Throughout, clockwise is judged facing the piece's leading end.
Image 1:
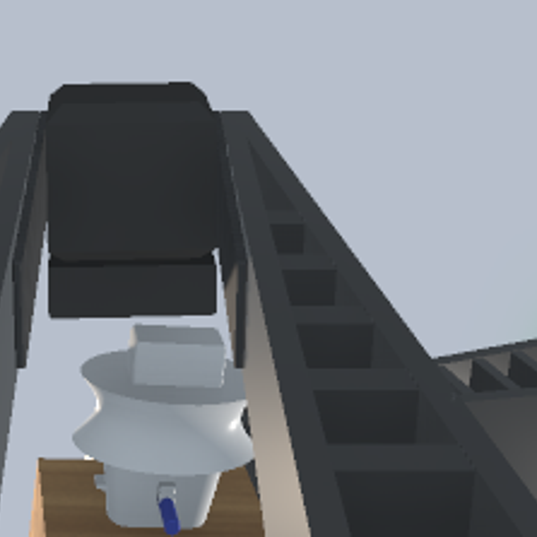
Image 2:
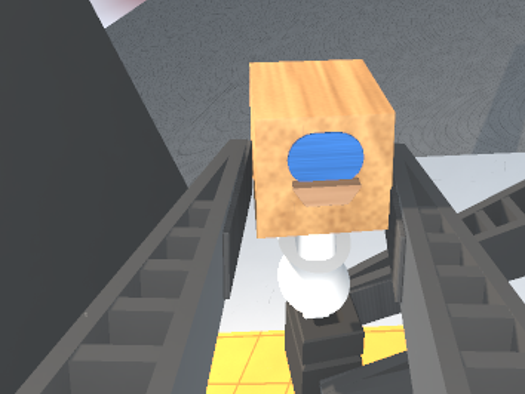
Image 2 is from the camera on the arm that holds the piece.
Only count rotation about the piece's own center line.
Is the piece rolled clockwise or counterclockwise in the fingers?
clockwise
